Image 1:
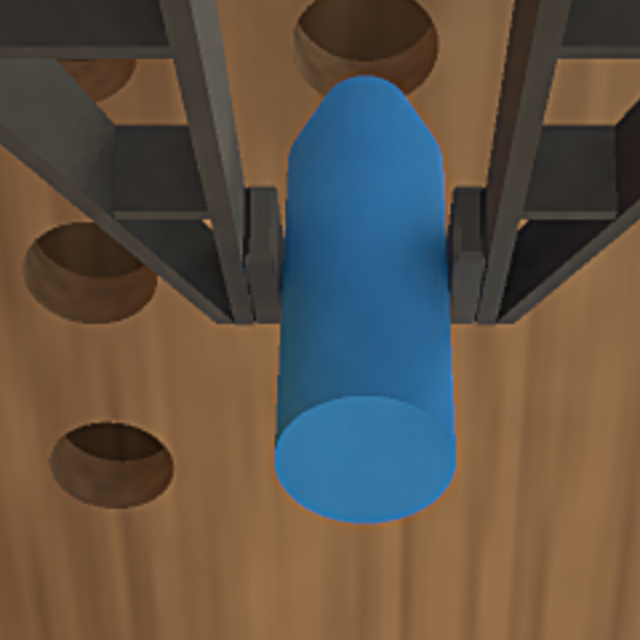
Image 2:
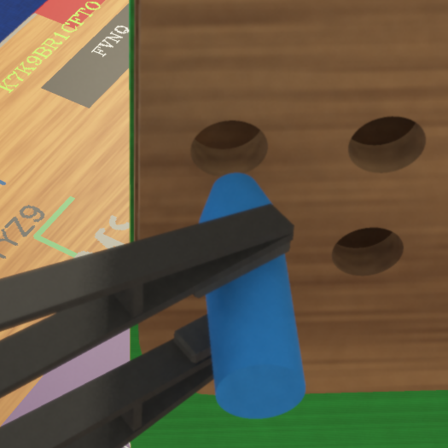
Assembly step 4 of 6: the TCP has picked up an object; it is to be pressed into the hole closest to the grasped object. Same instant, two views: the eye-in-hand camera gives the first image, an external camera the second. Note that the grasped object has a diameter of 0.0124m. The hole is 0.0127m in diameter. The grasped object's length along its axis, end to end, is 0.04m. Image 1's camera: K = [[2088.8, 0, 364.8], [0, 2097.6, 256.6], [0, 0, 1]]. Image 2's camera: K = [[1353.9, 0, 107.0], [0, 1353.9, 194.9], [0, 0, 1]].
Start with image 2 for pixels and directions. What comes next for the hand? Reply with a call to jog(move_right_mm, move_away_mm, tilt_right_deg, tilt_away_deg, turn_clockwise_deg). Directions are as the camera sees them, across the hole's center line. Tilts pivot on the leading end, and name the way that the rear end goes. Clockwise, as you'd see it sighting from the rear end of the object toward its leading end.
jog(-0.1, 0.0, 0, 0, 0)
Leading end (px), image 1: x=365, y=111
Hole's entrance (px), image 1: x=365, y=46
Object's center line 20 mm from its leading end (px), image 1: x=365, y=270
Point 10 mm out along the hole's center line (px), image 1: x=365, y=116
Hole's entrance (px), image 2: x=229, y=149
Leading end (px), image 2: x=234, y=189
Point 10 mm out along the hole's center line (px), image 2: x=234, y=192
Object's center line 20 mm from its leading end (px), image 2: x=246, y=284
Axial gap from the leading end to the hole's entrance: 9 mm
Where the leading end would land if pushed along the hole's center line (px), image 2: x=229, y=149
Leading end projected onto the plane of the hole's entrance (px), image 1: x=365, y=47
